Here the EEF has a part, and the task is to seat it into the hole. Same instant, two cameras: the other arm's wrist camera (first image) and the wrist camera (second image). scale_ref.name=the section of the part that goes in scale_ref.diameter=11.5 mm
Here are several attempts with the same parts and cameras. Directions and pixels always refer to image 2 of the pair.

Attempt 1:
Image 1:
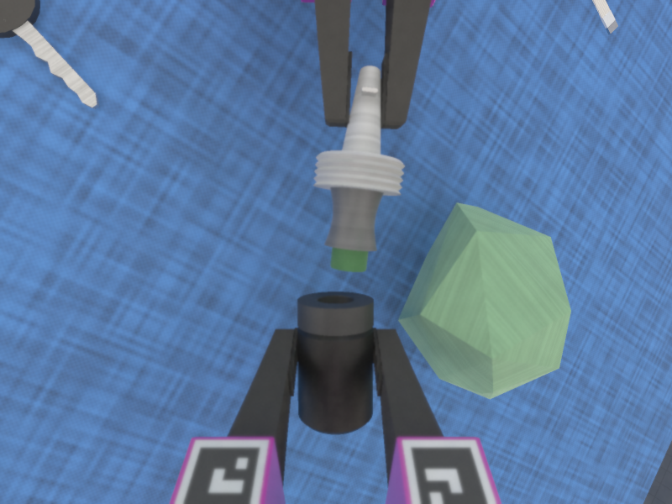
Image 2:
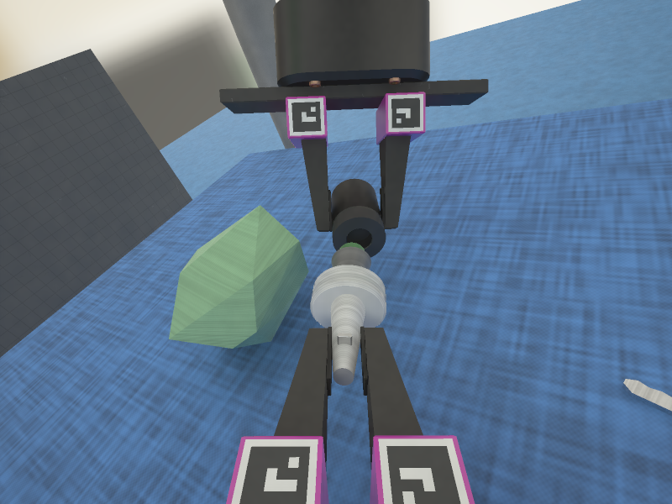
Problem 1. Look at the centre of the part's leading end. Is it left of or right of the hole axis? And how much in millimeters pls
left, 4 mm
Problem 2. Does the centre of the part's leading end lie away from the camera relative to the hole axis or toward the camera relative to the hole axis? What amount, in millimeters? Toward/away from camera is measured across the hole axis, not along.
toward, 1 mm

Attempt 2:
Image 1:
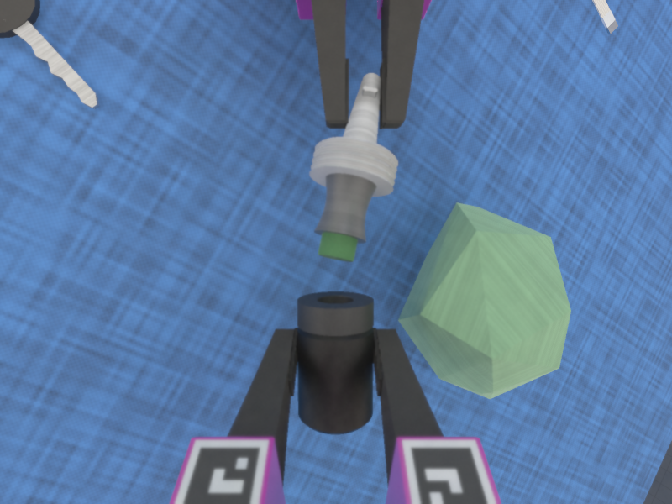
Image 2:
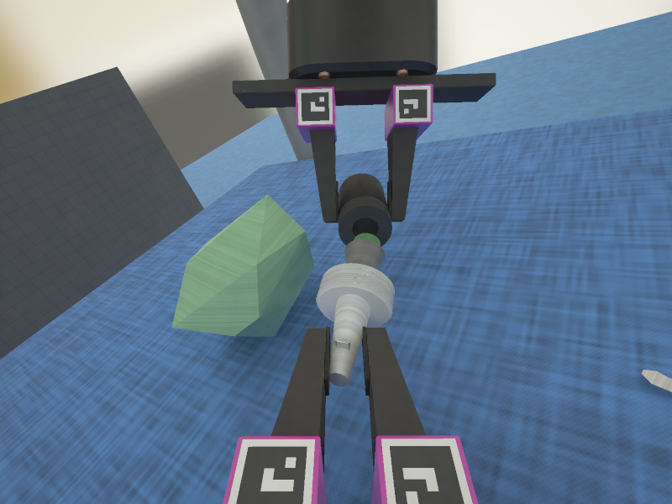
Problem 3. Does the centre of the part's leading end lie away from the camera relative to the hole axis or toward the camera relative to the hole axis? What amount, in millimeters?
toward, 2 mm

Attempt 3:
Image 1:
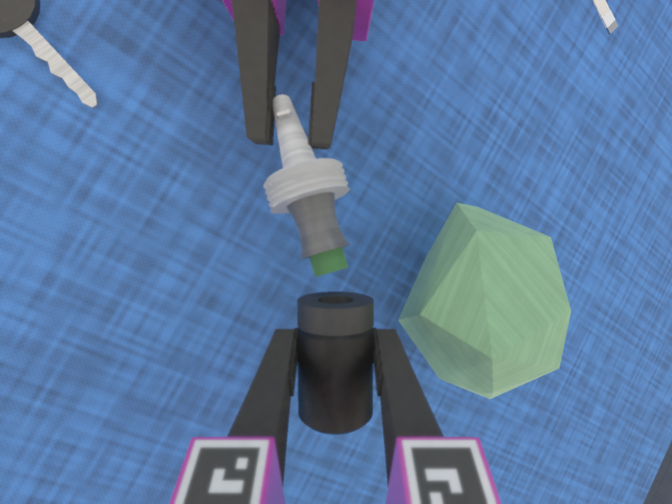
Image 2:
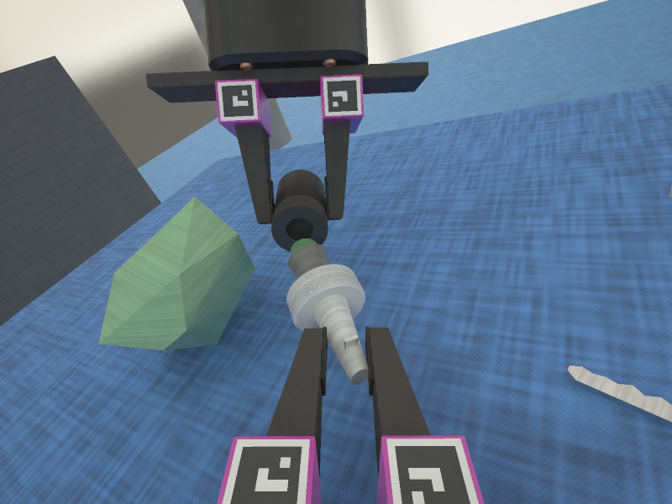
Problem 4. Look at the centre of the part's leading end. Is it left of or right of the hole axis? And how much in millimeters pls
right, 2 mm
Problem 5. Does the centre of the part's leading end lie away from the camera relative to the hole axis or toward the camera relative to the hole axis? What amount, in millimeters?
away, 4 mm

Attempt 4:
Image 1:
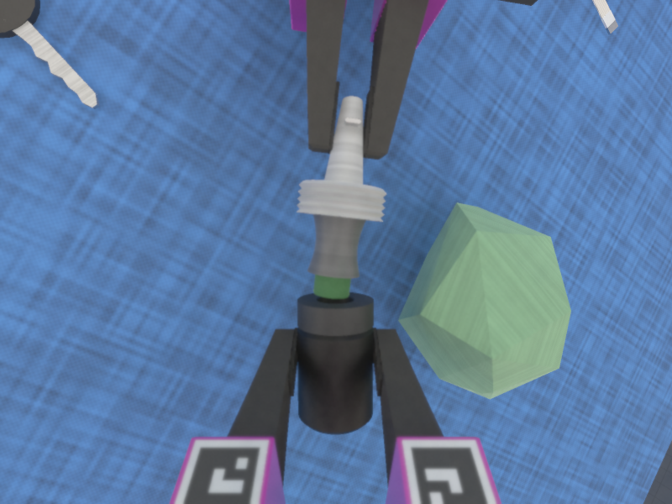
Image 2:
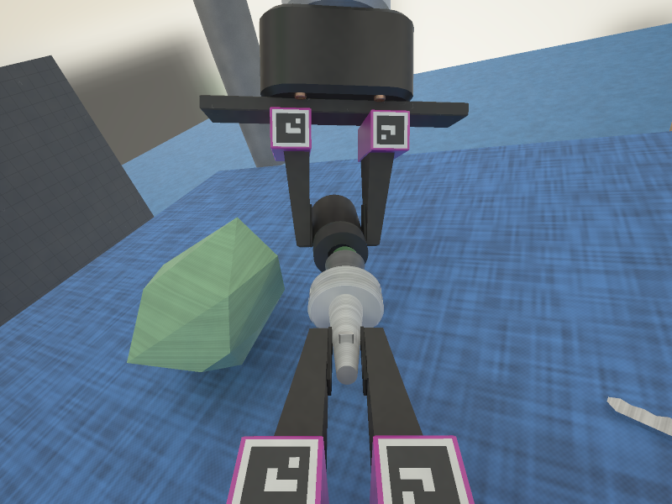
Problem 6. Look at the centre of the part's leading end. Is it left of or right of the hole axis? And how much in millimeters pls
right, 1 mm
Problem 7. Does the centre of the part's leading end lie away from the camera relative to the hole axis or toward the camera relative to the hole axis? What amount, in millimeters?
0 mm

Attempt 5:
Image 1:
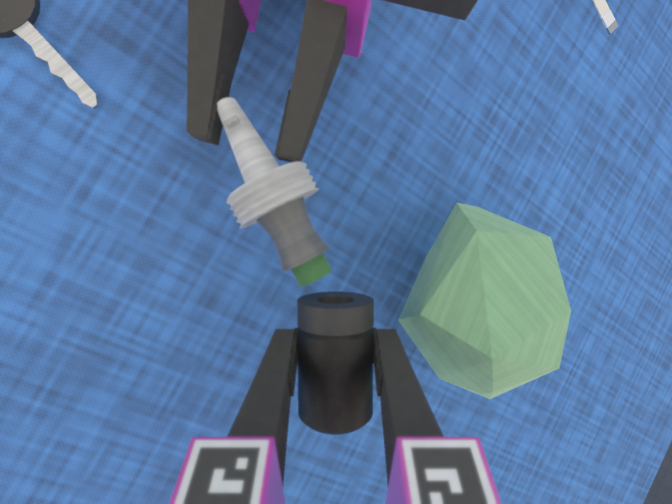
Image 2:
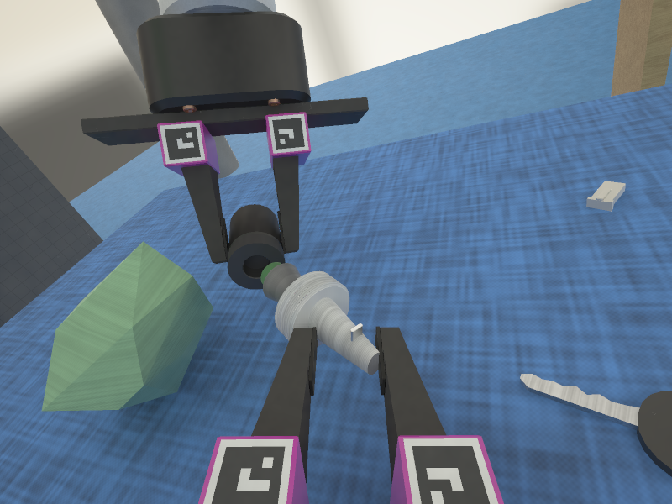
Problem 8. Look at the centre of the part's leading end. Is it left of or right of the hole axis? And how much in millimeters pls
right, 6 mm
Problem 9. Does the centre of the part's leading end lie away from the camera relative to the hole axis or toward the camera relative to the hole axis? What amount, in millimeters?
toward, 1 mm
